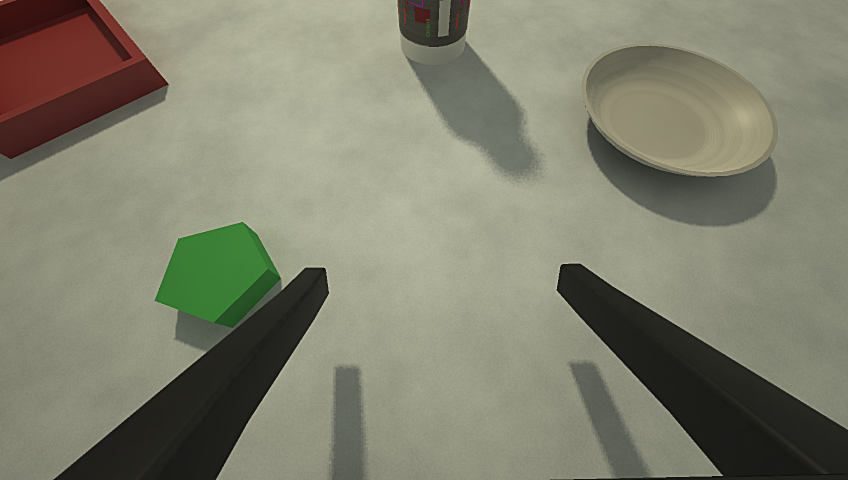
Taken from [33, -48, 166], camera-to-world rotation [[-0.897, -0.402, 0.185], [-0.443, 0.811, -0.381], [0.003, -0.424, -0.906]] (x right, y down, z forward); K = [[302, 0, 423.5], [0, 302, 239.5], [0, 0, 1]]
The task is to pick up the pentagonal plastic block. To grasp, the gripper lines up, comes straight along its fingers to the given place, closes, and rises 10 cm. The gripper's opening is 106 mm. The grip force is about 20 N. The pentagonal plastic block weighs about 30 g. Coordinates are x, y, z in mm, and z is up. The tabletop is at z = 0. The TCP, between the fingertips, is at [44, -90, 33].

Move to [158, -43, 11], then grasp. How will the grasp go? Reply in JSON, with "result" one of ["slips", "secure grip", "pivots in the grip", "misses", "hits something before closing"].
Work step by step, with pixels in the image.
Open fingertips: [113, 278] and [311, 275]
Their height above the table: 11 mm
Way in: clear.
The fingers overlap it by 15 mm from their tips.
Width at the pads: 52 mm
Once gripped, the pads press on it head-on.
Weight: about 30 g
Center of mass: [221, 273]
The pads can hold that.
Answer: {"result": "secure grip"}
